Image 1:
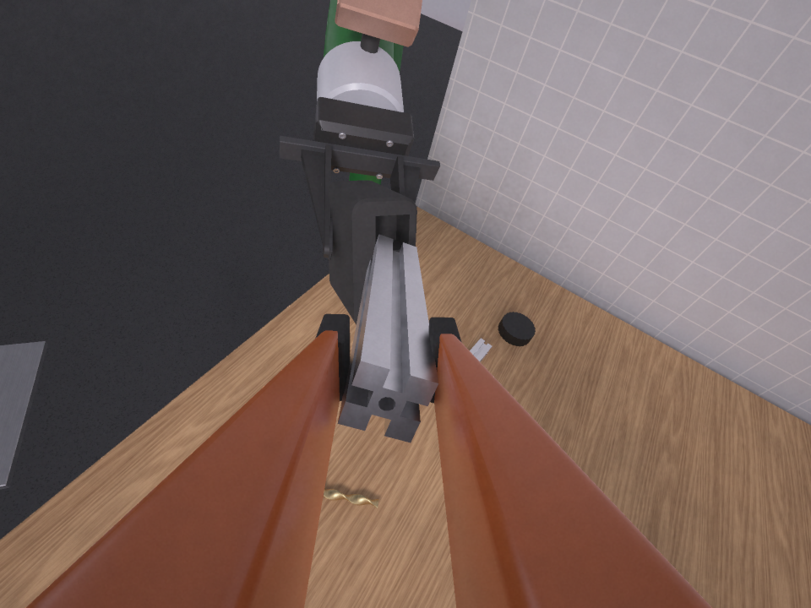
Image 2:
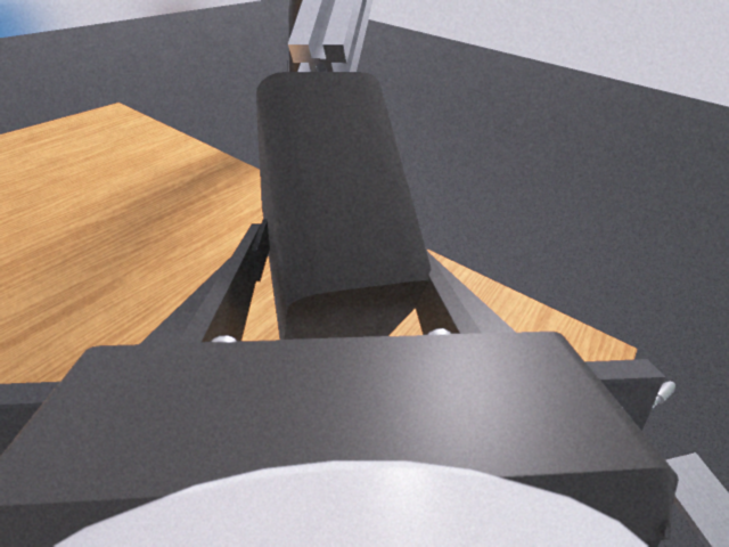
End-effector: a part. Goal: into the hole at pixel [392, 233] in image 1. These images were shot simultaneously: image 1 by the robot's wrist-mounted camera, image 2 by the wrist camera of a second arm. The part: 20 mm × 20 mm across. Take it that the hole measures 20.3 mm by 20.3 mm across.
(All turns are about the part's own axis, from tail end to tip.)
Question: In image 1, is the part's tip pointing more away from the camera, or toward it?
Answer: away

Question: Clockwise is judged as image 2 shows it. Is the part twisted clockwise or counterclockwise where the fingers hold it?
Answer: counterclockwise

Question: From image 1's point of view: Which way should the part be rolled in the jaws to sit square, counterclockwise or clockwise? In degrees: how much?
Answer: counterclockwise, 17°

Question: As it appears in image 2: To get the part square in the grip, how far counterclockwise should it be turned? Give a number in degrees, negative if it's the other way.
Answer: -17
